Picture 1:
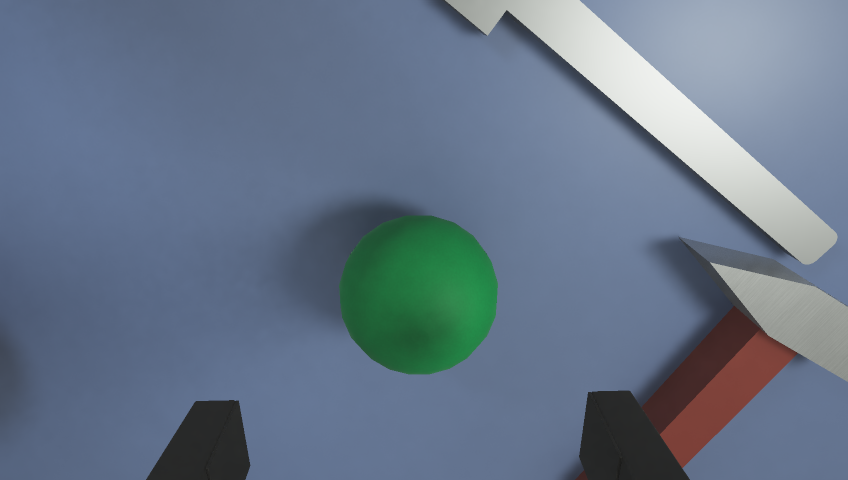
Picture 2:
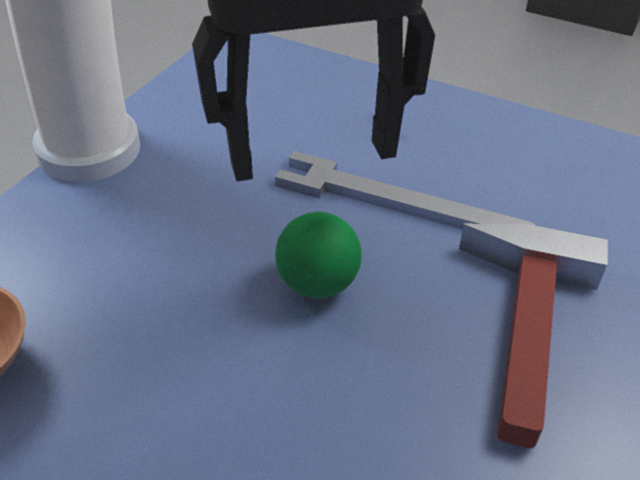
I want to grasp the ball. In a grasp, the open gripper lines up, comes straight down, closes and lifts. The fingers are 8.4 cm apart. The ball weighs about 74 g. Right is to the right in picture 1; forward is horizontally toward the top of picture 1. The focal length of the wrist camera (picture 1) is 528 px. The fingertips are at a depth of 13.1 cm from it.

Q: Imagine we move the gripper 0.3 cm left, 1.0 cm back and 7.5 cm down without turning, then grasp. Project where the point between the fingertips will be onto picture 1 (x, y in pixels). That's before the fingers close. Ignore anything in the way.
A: (405, 310)

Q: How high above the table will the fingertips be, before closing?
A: 3.8 cm

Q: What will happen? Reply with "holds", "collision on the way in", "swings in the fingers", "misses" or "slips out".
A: holds

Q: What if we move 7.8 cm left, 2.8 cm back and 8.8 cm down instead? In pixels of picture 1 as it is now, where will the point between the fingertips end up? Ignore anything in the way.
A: (227, 335)

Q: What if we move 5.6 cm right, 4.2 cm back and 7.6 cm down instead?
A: (548, 375)
